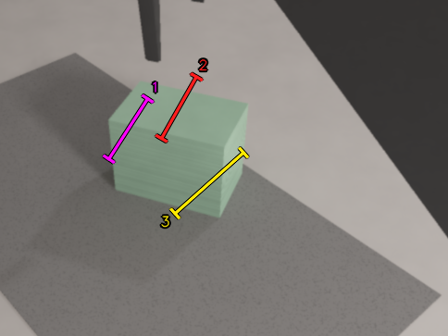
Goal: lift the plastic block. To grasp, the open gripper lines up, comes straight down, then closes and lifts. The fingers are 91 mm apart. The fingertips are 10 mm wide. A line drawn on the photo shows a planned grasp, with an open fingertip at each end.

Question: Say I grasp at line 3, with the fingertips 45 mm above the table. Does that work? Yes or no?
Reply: No
